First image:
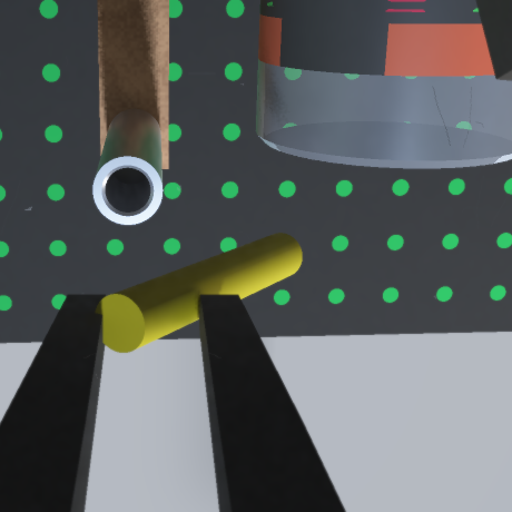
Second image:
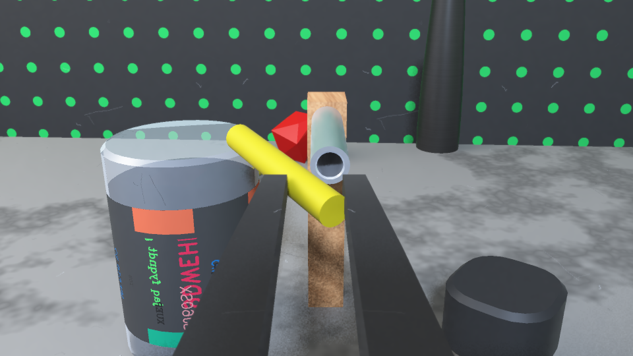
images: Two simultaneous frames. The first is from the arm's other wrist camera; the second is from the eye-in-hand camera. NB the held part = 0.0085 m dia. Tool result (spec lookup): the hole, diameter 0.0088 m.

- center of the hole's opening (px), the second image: (330, 165)

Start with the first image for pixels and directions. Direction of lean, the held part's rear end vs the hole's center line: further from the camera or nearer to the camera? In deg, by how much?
12° nearer

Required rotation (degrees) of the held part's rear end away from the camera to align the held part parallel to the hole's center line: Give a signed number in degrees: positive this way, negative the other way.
+12
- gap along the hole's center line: 5.0 mm
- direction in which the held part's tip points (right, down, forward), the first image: [0.52, -0.21, 0.83]
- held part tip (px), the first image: (281, 255)
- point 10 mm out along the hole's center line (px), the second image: (330, 175)
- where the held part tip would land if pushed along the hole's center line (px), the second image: (240, 132)
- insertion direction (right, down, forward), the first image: [0.00, -0.35, 0.94]

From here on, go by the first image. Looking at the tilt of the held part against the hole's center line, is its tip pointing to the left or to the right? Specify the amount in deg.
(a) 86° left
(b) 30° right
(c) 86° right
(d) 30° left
b

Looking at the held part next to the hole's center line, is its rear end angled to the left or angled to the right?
left
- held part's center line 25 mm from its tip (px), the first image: (220, 280)

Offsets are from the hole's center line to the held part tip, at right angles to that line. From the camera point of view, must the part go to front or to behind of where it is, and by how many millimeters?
To front, 16.6 mm

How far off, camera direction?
16.6 mm too far from the camera.
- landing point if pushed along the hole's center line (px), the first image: (278, 247)
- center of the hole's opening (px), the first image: (127, 191)
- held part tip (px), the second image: (238, 137)
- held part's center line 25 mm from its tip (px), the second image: (275, 165)
